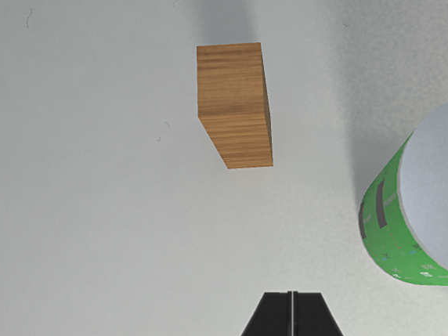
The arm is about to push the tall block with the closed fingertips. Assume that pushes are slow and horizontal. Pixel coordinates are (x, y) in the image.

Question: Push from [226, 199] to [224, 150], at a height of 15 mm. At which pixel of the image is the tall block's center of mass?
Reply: [241, 116]

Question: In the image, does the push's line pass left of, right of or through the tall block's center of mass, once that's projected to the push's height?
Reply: Left of it

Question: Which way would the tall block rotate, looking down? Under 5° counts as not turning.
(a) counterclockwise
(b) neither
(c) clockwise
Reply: c
